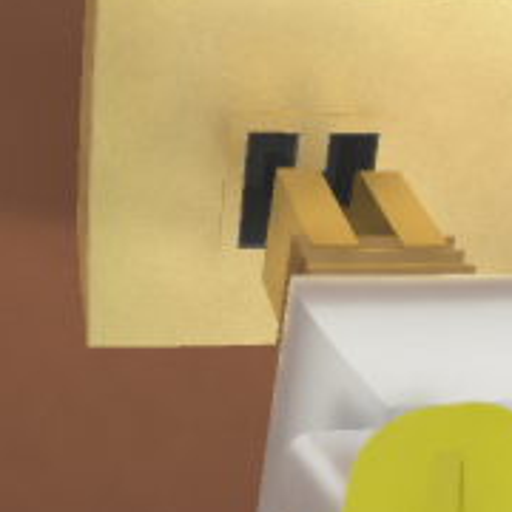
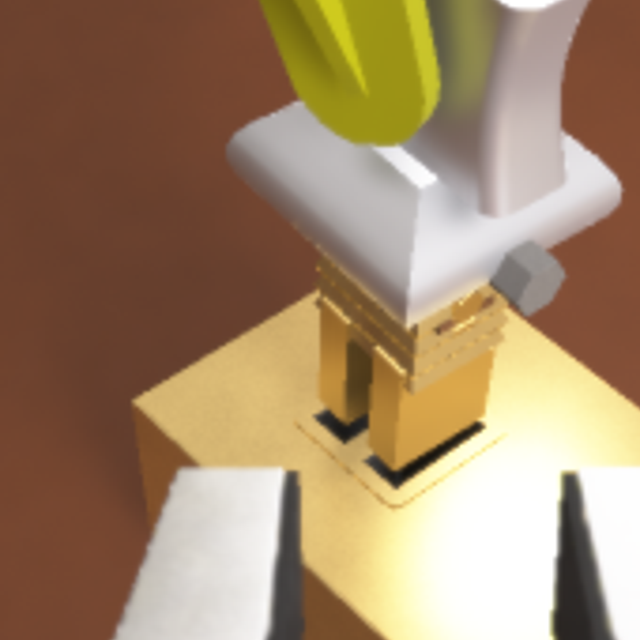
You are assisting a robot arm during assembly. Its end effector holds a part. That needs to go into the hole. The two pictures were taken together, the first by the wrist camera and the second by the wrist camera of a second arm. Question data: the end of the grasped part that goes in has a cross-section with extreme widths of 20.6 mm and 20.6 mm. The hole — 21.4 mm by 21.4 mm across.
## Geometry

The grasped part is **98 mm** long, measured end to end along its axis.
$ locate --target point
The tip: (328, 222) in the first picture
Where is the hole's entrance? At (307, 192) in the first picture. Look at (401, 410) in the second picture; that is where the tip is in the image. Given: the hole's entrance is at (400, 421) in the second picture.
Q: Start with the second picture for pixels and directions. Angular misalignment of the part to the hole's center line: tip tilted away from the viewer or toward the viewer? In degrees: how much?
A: away, 1 degree

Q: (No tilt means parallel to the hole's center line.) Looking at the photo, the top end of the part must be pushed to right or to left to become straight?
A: left

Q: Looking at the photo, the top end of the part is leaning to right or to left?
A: right

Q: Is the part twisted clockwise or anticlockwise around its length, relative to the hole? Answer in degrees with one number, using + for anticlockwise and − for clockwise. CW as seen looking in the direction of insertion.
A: -2

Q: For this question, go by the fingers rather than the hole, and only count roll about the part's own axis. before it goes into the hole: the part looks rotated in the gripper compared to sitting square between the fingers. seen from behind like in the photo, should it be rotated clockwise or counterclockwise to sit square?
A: counterclockwise

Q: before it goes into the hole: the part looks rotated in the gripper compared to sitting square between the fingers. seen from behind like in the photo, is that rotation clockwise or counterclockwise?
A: clockwise

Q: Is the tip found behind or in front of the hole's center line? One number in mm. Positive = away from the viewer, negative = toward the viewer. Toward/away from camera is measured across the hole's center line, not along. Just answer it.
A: -3.2

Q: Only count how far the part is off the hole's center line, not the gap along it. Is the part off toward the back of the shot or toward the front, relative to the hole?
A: Toward the front
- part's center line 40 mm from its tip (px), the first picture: (400, 361)
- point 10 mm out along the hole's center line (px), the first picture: (320, 221)
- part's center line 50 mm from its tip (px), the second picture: (421, 191)
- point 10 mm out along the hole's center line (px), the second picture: (402, 383)
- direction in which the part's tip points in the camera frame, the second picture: [-0.05, 0.60, 0.80]
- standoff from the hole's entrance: 6.7 mm
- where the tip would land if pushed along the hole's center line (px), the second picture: (399, 435)
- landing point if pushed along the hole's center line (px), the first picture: (319, 203)
